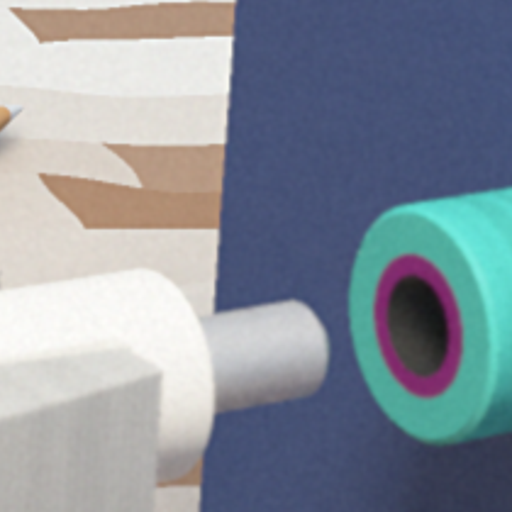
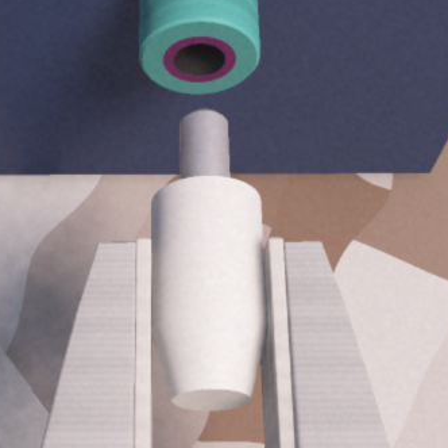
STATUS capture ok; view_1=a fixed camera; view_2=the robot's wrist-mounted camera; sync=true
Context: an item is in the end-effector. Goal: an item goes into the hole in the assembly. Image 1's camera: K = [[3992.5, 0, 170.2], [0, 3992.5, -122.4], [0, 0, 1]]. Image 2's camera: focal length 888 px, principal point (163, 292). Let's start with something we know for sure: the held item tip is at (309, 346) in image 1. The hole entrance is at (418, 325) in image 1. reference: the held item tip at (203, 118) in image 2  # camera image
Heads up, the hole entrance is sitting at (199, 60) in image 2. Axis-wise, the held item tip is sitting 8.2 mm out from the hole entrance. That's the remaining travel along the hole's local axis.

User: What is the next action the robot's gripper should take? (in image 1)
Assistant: It's lined up and straight, so guide it straight in.
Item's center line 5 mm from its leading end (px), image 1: (239, 359)
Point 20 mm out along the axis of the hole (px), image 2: (202, 211)
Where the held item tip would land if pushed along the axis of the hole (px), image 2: (202, 59)
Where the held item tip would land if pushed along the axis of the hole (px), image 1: (421, 326)
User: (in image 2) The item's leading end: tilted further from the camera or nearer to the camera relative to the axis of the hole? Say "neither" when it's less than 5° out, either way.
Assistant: neither
